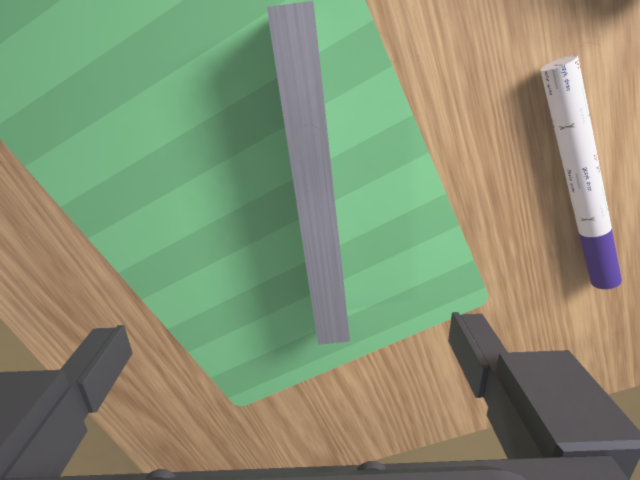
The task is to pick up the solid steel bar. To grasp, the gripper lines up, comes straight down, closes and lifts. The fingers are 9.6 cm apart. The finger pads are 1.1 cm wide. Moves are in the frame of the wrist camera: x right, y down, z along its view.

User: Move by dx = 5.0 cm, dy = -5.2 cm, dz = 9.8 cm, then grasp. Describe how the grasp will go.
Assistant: A finger hits the solid steel bar on the way in.

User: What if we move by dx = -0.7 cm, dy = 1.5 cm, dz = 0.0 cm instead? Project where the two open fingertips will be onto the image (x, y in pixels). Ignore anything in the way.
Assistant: [106, 387] and [426, 374]

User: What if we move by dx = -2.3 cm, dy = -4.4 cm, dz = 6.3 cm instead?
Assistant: [147, 209] and [355, 201]

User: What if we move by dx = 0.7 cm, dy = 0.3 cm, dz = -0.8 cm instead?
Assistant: [140, 354] and [483, 341]

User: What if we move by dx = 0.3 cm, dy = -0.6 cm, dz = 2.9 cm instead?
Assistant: [174, 303] and [431, 293]

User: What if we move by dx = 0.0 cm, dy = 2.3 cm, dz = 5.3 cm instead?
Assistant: [189, 361] and [408, 352]

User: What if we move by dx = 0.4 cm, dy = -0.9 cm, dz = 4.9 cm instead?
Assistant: [195, 288] and [420, 280]
